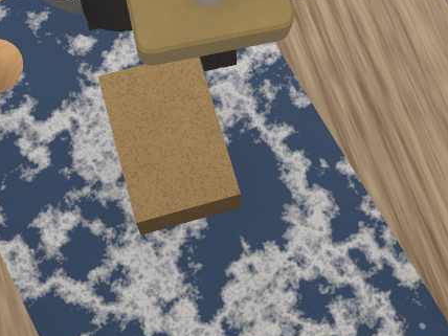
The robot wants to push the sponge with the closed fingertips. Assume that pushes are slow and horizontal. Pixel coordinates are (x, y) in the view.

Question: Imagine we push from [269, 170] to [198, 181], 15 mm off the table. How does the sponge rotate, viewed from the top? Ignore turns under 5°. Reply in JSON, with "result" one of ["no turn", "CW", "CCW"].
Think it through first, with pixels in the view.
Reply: In the view, it goes mostly left.
The center of mass is at [169, 141].
The push's line passes below the center of mass.
Pushing left, below the center of mass, turns it clockwise.
Answer: {"result": "CW"}
